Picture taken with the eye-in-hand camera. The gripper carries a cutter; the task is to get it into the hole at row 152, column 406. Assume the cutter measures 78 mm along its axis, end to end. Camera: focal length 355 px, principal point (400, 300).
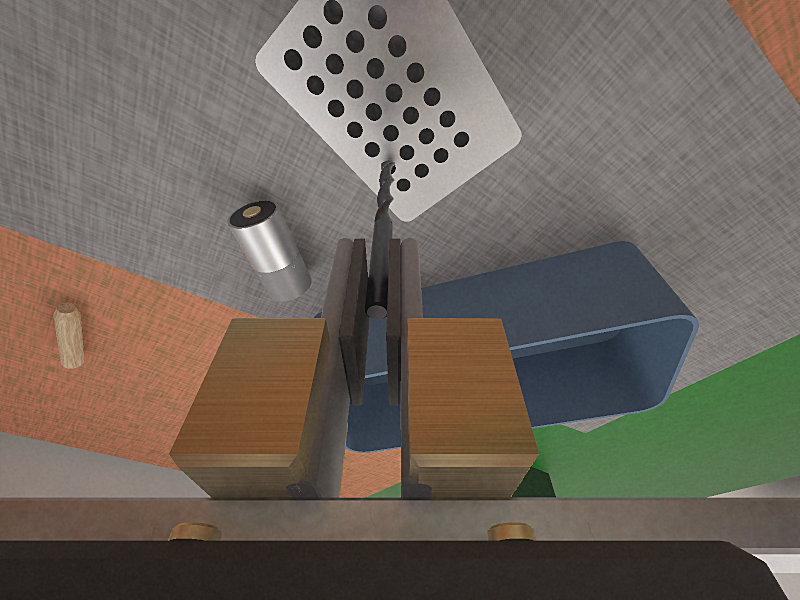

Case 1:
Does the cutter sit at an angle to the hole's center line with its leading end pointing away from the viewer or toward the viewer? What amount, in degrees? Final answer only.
Away, 1°
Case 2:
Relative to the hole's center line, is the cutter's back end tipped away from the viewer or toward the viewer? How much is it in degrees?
Toward, 1°
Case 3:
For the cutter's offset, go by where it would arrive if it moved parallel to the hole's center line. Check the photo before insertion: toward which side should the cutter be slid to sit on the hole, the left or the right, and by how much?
The right, 7.2 mm
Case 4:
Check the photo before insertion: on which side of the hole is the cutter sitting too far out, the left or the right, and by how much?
The left, 7.2 mm
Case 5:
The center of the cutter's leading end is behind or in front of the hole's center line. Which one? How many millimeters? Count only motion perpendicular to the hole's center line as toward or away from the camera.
Behind, 3.5 mm
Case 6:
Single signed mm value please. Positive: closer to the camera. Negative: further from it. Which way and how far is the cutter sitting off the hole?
-3.5
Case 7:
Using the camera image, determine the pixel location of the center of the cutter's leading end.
(388, 164)
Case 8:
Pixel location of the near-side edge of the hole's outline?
(406, 144)
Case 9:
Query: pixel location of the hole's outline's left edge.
(399, 153)
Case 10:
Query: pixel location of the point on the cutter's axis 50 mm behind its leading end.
(382, 239)
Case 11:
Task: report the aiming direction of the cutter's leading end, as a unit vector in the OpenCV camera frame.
[0.01, -0.69, 0.72]
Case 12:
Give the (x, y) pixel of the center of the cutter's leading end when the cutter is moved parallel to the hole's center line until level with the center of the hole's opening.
(388, 162)
